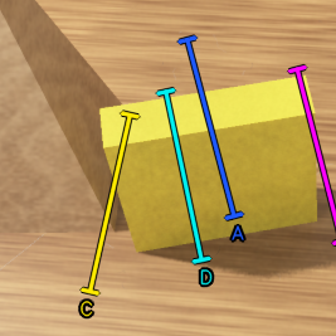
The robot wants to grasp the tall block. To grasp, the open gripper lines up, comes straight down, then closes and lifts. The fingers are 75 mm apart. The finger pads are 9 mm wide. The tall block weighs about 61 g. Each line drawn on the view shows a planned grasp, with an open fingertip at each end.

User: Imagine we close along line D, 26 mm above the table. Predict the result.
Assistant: It's held firmly, and lifts cleanly.
